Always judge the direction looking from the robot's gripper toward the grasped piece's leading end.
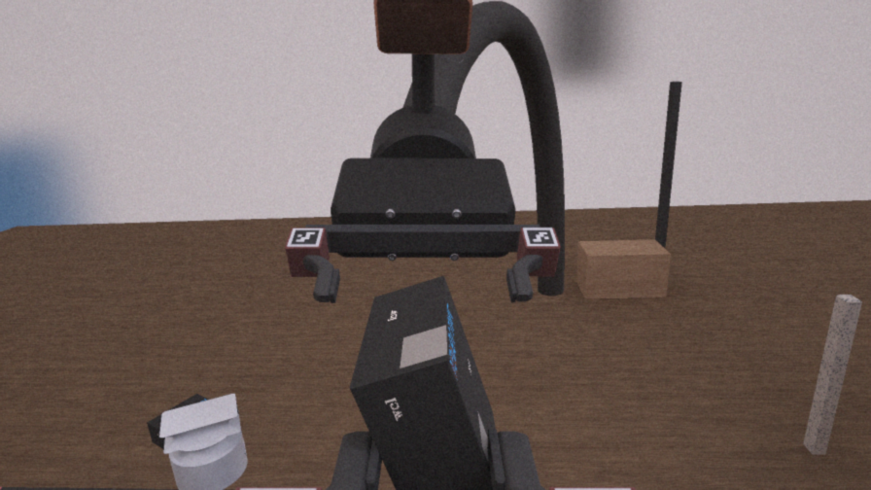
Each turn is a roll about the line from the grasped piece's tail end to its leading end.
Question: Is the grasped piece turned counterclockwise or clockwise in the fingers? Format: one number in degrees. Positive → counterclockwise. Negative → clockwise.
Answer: 19
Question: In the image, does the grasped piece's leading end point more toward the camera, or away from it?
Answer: away
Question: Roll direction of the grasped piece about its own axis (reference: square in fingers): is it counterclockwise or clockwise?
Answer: counterclockwise
